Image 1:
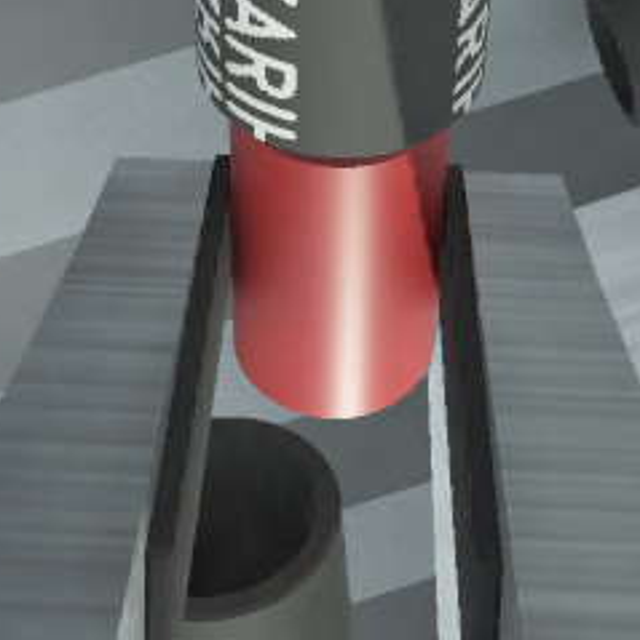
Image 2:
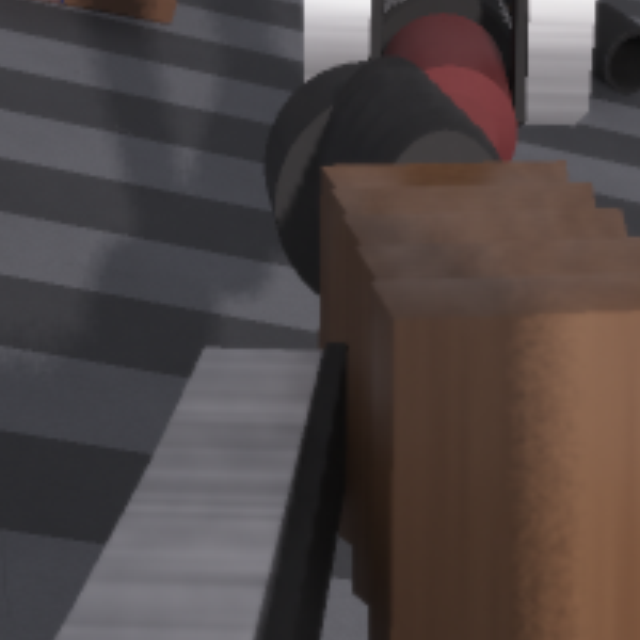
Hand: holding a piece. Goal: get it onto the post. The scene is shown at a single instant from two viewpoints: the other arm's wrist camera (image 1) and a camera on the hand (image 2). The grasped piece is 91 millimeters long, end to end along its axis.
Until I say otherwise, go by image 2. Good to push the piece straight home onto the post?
Not yet. Swing the piece's rear end 5.9° left and 7.8° to the far side, pivoting on its leading end. Shift the piece 7.6 mm right and 2.7 mm to the far side. Then push it straight on.
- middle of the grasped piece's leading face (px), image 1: (214, 509)
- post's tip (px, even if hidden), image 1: (332, 352)
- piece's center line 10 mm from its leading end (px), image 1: (228, 616)
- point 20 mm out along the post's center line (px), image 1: (327, 542)
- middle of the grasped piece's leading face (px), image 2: (365, 161)
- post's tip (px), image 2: (448, 140)
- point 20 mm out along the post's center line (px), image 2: (456, 209)
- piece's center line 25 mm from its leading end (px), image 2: (395, 215)
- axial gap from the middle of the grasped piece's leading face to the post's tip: 13.9 mm
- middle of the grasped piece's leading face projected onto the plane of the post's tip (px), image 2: (366, 116)
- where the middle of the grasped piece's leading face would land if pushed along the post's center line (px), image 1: (211, 374)
